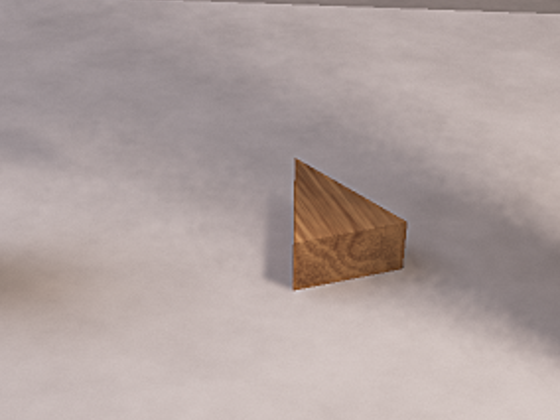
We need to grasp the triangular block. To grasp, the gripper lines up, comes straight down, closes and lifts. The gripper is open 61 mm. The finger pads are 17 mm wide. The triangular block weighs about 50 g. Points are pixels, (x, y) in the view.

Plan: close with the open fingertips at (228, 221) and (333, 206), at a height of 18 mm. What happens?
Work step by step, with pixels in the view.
Way in: a finger hits the triangular block at (341, 197).
Answer: A finger hits the triangular block on the way in.
